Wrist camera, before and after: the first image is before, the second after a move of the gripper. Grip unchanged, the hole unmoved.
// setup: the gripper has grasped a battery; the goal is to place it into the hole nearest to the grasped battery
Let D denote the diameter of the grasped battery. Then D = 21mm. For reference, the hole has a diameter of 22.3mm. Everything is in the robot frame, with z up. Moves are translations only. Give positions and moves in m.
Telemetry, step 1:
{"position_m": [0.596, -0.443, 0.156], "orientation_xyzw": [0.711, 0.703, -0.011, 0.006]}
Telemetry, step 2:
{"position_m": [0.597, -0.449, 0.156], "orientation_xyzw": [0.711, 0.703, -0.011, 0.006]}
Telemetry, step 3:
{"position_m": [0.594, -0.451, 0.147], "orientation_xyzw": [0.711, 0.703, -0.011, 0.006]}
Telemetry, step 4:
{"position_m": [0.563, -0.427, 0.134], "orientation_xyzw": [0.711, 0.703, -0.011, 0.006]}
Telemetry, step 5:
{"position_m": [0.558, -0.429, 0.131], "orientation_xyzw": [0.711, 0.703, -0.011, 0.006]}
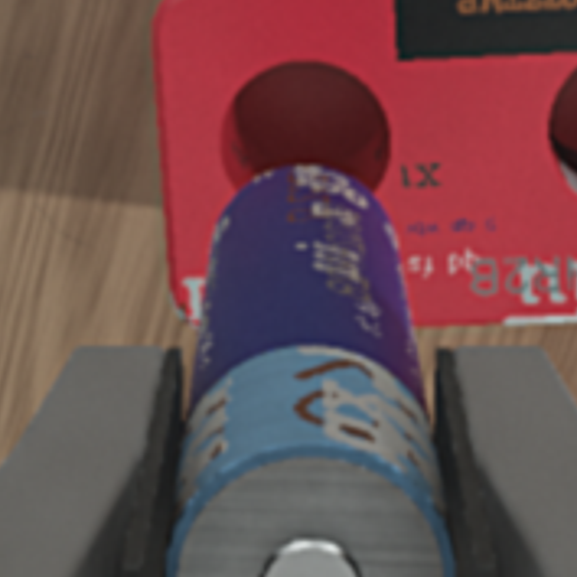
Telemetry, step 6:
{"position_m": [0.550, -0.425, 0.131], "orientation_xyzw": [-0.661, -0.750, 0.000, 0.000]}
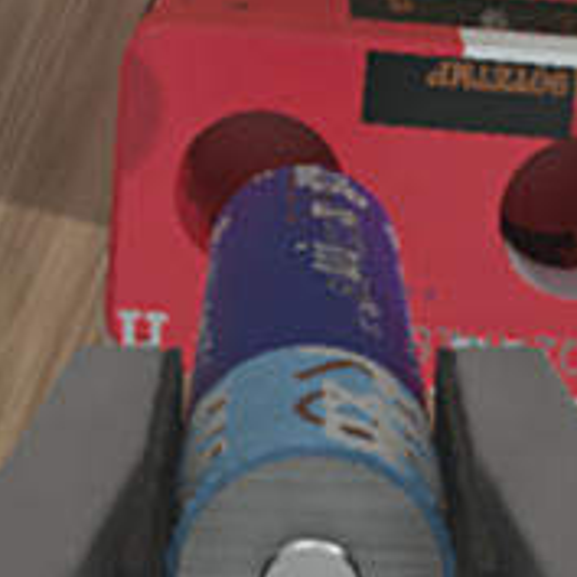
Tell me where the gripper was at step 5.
[0.558, -0.429, 0.131]

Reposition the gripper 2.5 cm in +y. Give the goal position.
[0.550, -0.400, 0.131]

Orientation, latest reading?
[-0.661, -0.750, 0.000, 0.000]
